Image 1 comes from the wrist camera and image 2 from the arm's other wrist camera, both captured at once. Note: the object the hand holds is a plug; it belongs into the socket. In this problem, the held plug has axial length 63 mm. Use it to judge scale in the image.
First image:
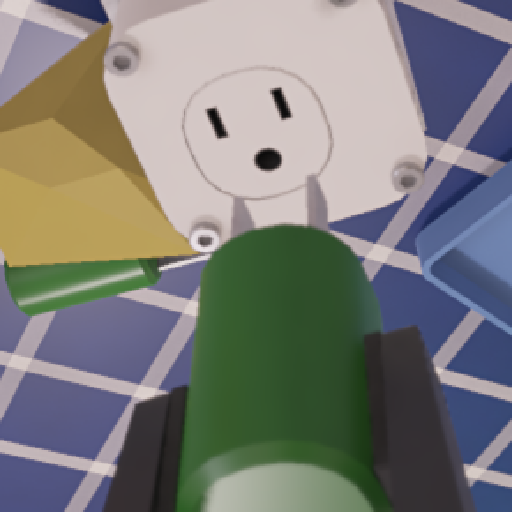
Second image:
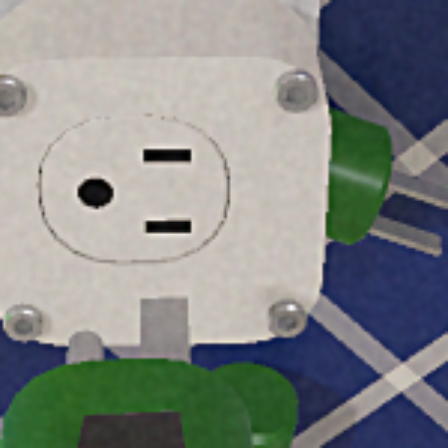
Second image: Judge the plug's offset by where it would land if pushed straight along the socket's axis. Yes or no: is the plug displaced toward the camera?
No
